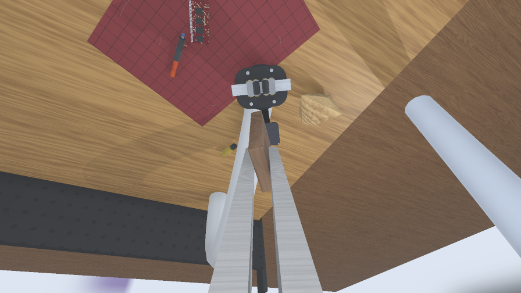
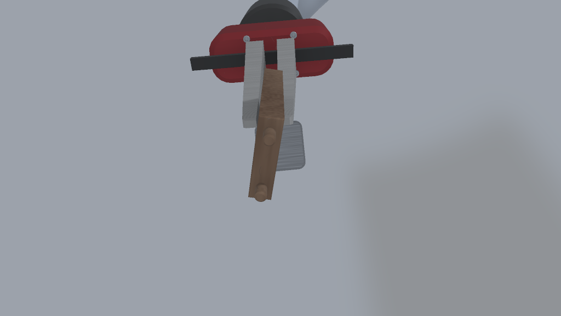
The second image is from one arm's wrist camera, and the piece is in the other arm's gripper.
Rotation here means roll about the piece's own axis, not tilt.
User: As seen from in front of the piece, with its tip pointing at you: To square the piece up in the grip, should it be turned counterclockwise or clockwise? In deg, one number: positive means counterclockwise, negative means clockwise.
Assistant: 13.1
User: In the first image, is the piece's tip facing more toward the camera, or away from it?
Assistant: away
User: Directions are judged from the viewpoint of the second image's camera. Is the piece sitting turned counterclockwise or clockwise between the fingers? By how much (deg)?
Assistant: clockwise, 13.1 deg
